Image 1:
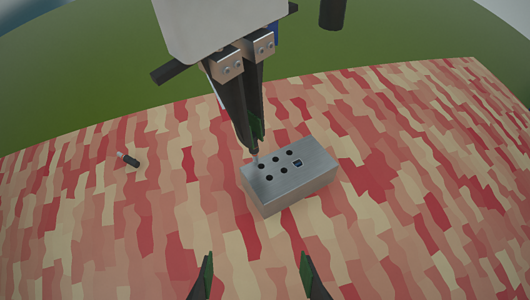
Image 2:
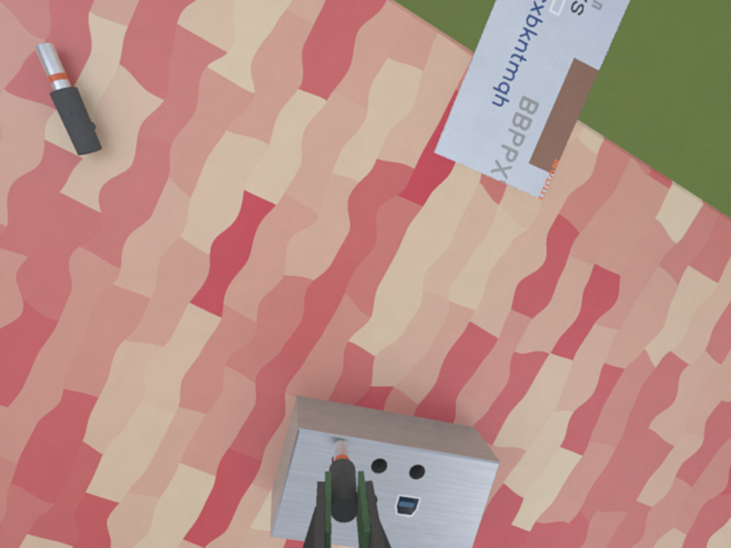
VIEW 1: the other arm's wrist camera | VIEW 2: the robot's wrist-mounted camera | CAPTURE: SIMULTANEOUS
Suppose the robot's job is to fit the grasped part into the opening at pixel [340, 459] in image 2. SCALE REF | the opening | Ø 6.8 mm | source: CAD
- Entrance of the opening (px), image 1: (261, 166)
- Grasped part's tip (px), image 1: (255, 160)
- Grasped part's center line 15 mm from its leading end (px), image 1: (254, 150)
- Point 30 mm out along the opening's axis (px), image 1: (260, 146)
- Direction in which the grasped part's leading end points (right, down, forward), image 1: [0.07, 0.58, 0.81]
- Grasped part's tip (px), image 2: (341, 447)
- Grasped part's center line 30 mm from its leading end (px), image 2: (343, 494)
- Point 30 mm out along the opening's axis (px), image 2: (349, 508)
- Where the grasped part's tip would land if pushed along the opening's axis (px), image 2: (340, 443)
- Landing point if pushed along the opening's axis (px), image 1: (256, 161)
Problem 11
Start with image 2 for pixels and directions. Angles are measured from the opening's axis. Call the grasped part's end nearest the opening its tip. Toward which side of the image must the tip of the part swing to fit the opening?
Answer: Left
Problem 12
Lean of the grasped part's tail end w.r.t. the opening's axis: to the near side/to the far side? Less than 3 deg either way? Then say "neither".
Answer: neither
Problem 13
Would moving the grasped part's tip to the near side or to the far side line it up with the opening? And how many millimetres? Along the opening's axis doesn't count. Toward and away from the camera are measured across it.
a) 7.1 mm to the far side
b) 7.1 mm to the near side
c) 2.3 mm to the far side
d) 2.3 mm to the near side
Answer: a
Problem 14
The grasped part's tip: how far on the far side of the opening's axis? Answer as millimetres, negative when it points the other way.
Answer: -7.1
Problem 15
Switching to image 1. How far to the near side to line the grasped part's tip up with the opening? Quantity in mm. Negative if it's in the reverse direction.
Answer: 5.4
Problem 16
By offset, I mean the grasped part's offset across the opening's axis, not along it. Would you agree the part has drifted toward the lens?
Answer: No
